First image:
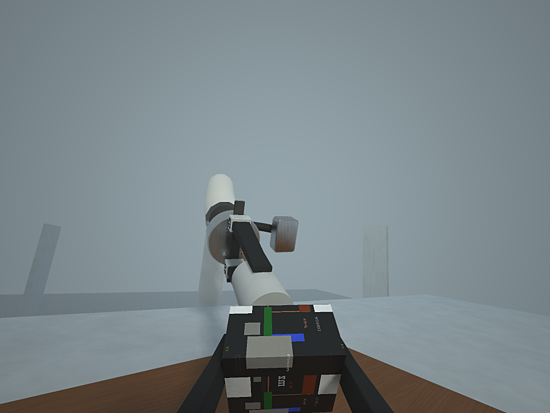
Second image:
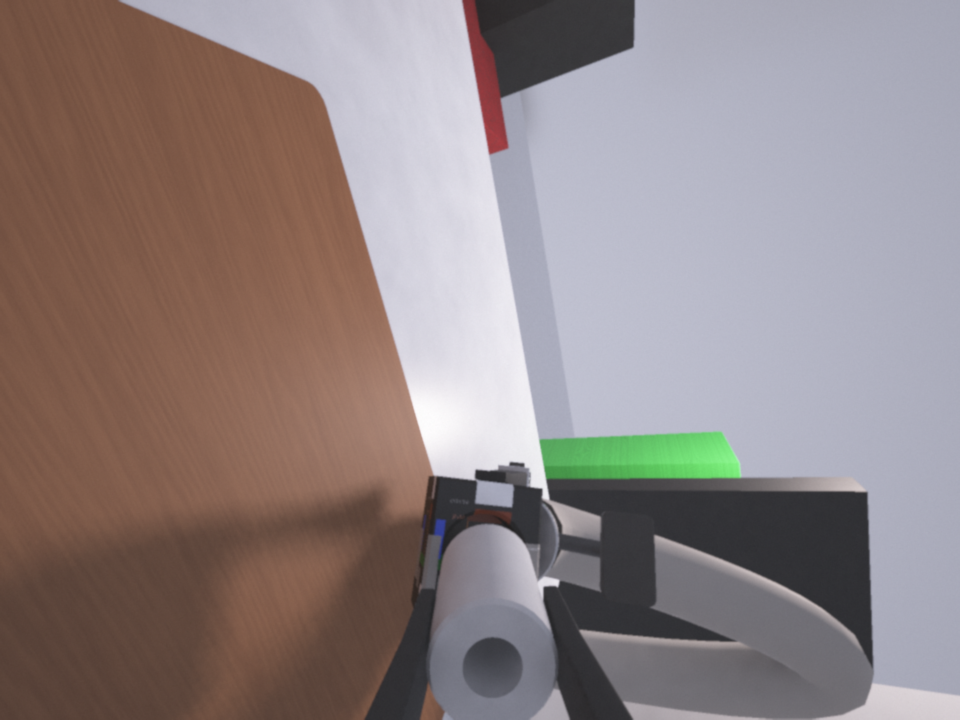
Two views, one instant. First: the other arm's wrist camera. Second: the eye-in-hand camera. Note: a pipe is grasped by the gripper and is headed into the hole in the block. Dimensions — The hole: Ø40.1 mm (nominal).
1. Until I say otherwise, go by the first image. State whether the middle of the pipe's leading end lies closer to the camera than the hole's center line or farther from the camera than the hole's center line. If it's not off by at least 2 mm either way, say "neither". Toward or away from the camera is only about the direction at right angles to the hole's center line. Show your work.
The first image: leading end at (270, 315), hole at (272, 333)
The second image: leading end at (486, 569), hole at (483, 559)
Let g be the gap along the axis, d the offset away from the first image's camera, and s the offset to the right in the first image
s ≈ -1.4 mm
In the first image it looks 11.5 mm out along the axis: 0.82 g - 0.58 d = 11.5
In the second image it looks 3.1 mm out along the axis: 0.3 g - 0.85 d - 0.42 s = 3.1
Solving: g = 15.9 mm, d = 2.7 mm
=> farther

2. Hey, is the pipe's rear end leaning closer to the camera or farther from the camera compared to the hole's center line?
farther

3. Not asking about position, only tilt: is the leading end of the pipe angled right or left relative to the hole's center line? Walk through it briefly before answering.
Leading end at (270, 315)
50 mm back along its center line: (253, 279)
If it were straight, that would be at (269, 269)
The difference has a component of 16.5 px left
At about 1.08 px/mm, that's 16.5 / 1.08 = 15.3 mm
Its rear end leans asin(15.3 / 50) = 18° that way, so its leading end points right
=> right

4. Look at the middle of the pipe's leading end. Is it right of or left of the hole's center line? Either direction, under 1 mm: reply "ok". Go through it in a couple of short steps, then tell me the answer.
Leading end at (270, 315), hole at (272, 333)
Gap along the axis ≈ 15.9 mm
Pushed straight in, it lands at (270, 336)
Its miss has a component of 2.1 px left
Scale that way ≈ 1.5 px/mm
Offset = 2.1 / 1.5 = 1.4 mm
=> left
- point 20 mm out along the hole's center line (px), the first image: (271, 308)
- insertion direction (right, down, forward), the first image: [0.04, 0.44, -0.90]
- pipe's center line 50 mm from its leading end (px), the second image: (491, 654)
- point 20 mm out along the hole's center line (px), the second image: (495, 568)
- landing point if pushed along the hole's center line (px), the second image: (477, 562)
